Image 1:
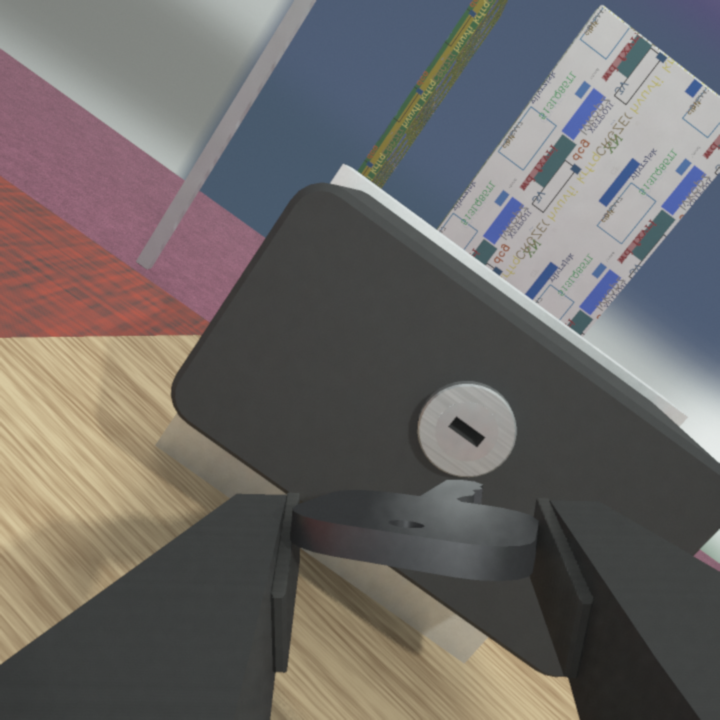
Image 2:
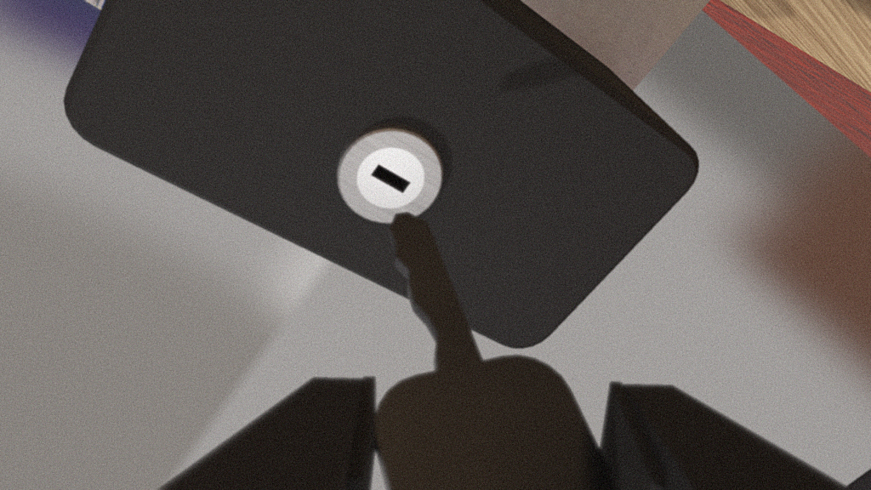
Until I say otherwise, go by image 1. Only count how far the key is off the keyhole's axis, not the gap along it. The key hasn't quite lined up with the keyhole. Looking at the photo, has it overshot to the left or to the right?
It has overshot to the left.
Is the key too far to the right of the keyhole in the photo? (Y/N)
N
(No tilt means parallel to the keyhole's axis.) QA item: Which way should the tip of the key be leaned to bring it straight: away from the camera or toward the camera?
The tip should be leaned 18° toward the camera.
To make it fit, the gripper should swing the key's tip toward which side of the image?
Left
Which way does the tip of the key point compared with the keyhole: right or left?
Right
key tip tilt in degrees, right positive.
8
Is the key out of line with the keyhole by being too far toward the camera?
No
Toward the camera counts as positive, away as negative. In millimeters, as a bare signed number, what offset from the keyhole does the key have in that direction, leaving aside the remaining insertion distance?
-3.4
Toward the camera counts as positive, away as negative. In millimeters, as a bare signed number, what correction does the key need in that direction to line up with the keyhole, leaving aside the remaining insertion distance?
3.4
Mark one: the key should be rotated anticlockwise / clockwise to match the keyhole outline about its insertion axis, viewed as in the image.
clockwise
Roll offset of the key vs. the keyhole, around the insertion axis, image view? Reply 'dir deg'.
ccw 33
